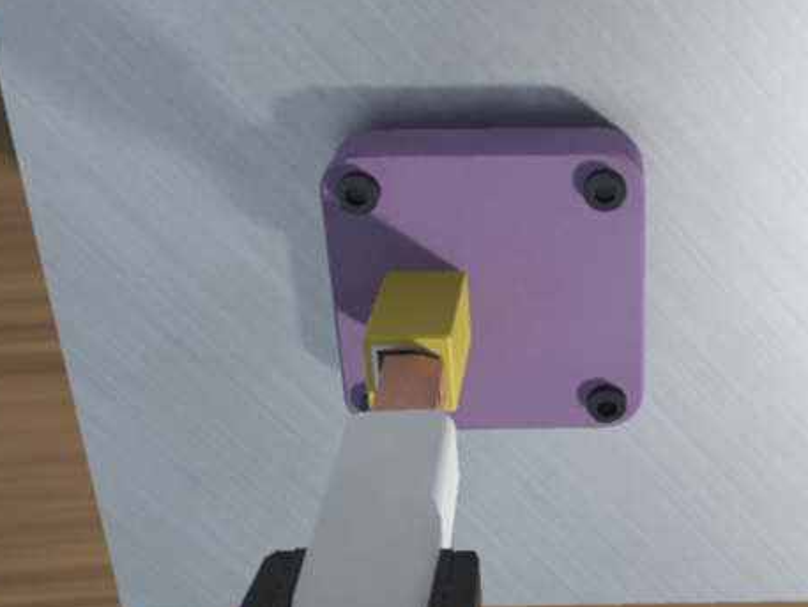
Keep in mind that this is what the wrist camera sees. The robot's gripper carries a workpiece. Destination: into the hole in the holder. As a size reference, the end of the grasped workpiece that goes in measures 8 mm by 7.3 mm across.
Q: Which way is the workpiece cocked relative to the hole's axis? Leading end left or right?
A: Left

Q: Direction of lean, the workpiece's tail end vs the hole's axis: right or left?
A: Right

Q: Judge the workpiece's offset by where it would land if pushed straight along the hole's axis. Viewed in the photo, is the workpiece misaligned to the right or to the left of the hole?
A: Right

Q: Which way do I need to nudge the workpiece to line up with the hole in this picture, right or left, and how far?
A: Left, 1 mm
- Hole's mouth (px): (409, 376)
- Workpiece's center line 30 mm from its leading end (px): (373, 590)

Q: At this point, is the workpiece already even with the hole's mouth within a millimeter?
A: Yes
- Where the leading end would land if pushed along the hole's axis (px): (417, 377)
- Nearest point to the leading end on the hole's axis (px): (408, 378)
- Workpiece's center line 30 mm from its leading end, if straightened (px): (361, 584)
